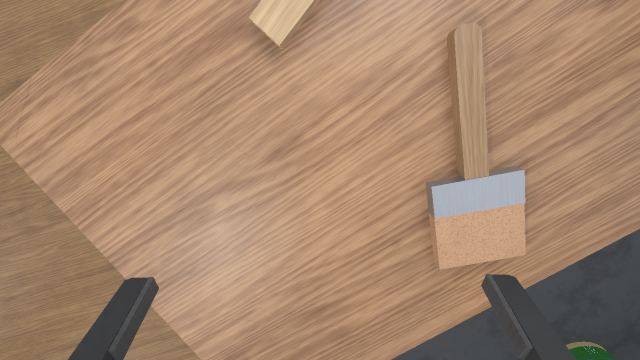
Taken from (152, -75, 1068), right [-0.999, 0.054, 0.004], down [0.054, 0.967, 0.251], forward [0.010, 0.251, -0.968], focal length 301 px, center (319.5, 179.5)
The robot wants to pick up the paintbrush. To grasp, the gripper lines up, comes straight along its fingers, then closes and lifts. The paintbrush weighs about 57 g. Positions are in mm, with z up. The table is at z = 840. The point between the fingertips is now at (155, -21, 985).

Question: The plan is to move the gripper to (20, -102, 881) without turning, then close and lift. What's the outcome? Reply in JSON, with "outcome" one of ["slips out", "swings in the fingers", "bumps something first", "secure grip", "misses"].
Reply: {"outcome": "misses"}
